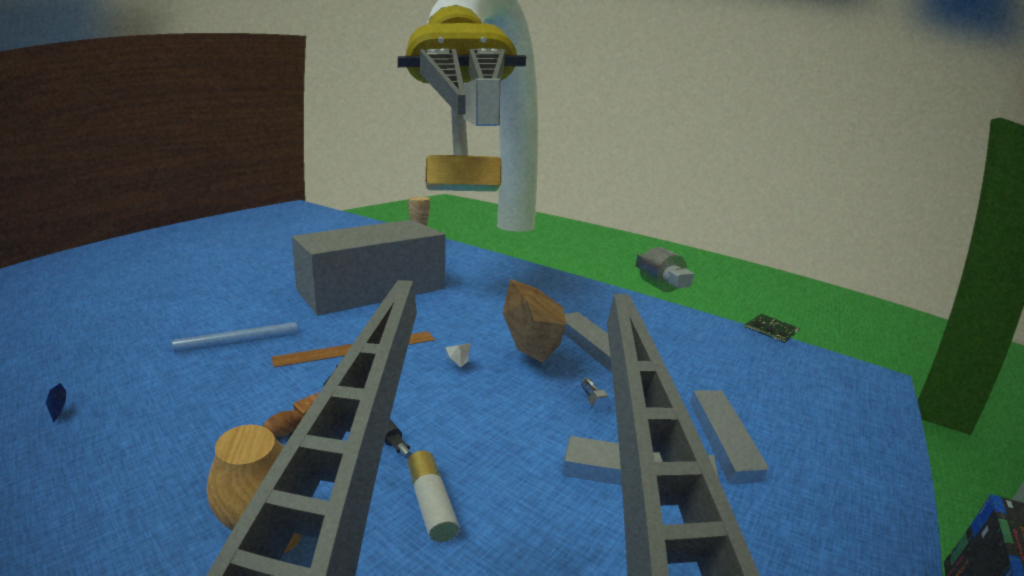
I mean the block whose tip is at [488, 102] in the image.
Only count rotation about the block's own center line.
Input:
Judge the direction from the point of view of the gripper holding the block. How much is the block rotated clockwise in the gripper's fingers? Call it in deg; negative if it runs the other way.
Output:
0
